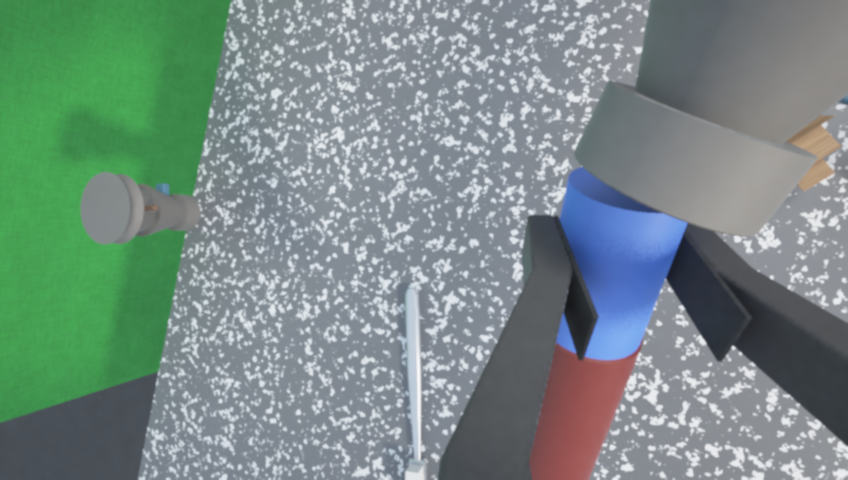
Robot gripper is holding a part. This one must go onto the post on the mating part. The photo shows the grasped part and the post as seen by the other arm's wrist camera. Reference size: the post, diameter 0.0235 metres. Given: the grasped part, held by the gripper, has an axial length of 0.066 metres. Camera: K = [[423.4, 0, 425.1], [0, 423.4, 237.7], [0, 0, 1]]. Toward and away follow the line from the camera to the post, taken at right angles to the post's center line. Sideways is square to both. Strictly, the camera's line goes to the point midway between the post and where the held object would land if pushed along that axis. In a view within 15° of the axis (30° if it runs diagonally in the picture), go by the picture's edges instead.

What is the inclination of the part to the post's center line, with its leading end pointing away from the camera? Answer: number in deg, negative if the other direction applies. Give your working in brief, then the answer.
If it were straight, the part would be seen about 70° from end-on
It's seen about 78° from end-on
Its back end leans 78 - 70 = 8° further from the camera, so its leading end points nearer to the camera
So: -8
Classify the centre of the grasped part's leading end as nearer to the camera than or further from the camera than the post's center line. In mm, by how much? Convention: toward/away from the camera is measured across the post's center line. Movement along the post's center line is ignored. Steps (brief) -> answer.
Leading end at x=659, y=186, post at x=629, y=185
Gap along the axis ≈ 5.9 mm
Pushed straight on, it lands at x=649, y=218
Its miss has a component of 27.3 px nearer to the camera
Scale that way ≈ 2.11 px/mm
Offset = 27.3 / 2.11 = 12.9 mm
So: 12.9 mm nearer
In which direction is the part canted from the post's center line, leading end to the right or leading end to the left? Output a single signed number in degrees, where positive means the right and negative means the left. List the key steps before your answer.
Leading end at x=659, y=186
20 mm back along its center line: x=737, y=61
If it were straight, that would be at x=703, y=56
The difference has a component of 35.7 px to the right
At about 8.22 px/mm, that's 35.7 / 8.22 = 4.3 mm
Its back end leans asin(4.3 / 20) = 12° that way, so its leading end points to the left
So: -12
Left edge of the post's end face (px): x=570, y=173
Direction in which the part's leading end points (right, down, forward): [-0.28, 0.83, 0.49]
